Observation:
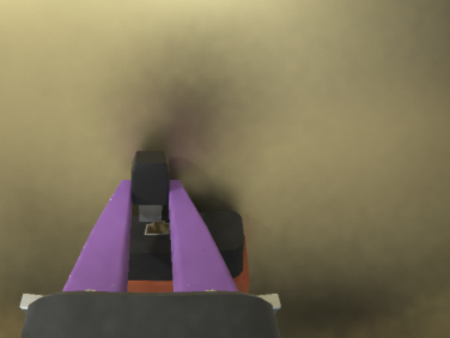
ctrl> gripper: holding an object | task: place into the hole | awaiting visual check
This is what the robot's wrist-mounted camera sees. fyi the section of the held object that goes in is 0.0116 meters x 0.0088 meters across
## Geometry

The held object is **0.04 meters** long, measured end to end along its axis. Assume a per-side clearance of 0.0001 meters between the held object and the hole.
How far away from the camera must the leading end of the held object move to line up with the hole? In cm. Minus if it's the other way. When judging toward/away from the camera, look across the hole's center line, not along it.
-0.51
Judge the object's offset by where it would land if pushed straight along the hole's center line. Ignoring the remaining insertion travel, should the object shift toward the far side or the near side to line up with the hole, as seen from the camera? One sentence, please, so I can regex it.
It should shift toward the near side.
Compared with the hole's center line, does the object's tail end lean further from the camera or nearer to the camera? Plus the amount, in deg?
Nearer, 7°
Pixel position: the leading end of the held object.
(150, 217)
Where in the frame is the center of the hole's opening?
(157, 229)
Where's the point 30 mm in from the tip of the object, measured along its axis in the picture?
(150, 173)
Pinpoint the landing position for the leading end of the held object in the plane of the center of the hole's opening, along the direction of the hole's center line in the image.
(152, 223)
